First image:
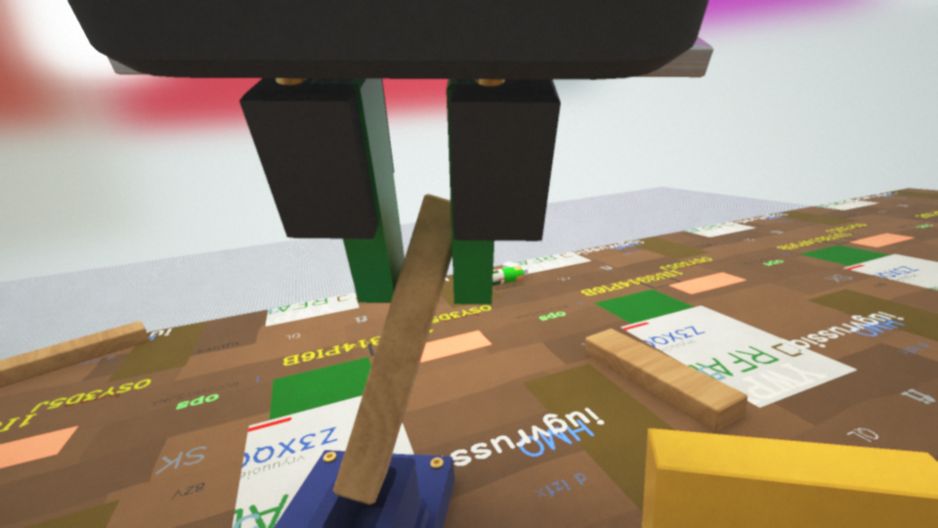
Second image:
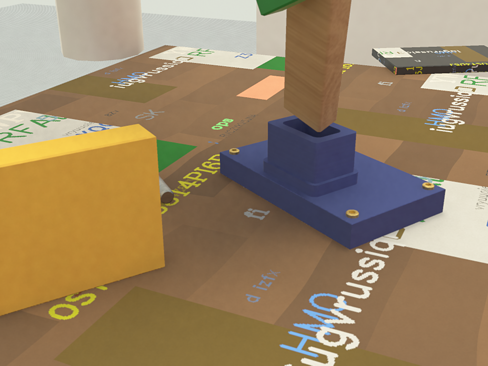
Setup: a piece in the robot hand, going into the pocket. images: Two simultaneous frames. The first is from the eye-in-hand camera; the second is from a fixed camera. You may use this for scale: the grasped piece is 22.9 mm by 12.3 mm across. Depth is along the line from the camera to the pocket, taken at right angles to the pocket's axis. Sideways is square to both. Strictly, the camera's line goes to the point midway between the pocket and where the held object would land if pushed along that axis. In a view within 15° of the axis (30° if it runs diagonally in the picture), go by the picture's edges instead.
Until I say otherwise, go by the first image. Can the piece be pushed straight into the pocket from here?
No. Tilt the piece's back end 27 degrees to the left and 12 degrees toward the viewer, pivoting on its lower end. Turn it 7 degrees clockwise, as seen from its back end. Then slide it straight in.

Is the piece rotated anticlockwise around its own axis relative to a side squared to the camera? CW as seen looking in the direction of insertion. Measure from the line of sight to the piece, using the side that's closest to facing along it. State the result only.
no
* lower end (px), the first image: x=361, y=482
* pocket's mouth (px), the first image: x=362, y=497
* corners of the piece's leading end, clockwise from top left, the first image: x=353, y=462, x=384, y=472, x=370, y=505, x=334, y=494
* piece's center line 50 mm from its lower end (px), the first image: x=410, y=323
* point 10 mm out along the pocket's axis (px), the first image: x=357, y=471
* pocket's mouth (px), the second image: x=311, y=126
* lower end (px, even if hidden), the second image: x=309, y=113
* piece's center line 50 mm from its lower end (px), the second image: x=316, y=25
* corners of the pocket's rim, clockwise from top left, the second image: x=280, y=122, x=305, y=116, x=343, y=131, x=317, y=138
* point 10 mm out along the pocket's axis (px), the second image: x=311, y=105
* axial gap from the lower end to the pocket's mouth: 6.4 mm
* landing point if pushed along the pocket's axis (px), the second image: x=309, y=127
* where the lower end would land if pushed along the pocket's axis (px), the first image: x=364, y=498
